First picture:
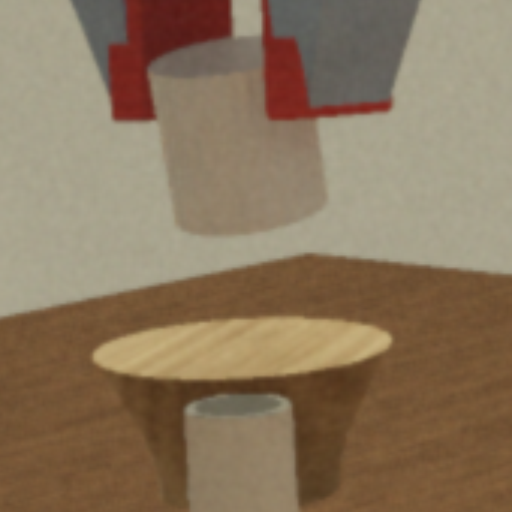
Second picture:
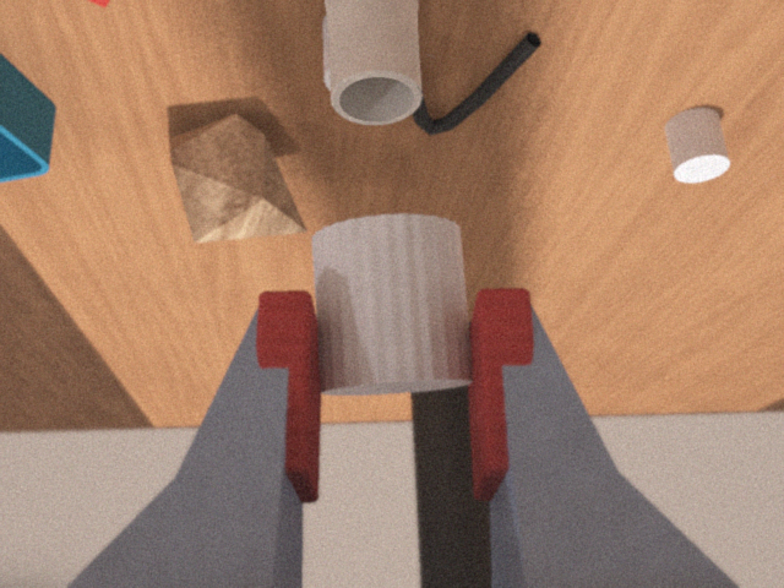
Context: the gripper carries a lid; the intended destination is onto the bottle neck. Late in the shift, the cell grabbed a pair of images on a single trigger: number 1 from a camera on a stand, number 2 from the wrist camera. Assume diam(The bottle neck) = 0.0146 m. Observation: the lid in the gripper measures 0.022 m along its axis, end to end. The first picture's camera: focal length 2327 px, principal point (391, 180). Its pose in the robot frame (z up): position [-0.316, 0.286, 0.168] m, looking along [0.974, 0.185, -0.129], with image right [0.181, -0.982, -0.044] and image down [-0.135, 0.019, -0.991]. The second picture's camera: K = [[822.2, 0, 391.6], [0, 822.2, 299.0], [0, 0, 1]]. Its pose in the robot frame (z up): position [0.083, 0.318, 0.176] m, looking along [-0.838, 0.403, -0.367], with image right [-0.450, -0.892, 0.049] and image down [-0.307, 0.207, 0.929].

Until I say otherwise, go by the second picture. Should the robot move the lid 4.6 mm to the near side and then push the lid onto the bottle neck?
Not yet. That move goes the wrong way. Tilt the lid's rear end 11 degrees to the near side, pivoting on its leading end. Move the lid 4.6 mm to the far side. Then push it straight on.
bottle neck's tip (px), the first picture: (238, 405)
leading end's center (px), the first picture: (251, 210)
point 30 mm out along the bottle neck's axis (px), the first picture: (226, 186)
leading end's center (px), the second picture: (386, 235)
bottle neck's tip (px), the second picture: (376, 100)
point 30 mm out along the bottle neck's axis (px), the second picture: (385, 272)
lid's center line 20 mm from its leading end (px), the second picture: (396, 375)
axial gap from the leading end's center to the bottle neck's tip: 26.2 mm
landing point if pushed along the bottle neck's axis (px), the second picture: (378, 82)
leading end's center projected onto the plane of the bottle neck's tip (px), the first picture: (261, 398)

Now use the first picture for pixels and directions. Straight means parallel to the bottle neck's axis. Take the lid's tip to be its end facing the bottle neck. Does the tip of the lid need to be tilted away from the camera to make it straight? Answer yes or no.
no

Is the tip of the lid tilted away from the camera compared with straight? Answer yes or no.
yes

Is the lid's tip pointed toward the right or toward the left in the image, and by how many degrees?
Toward the right, 6°

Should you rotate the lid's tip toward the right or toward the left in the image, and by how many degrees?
Toward the left, 6°
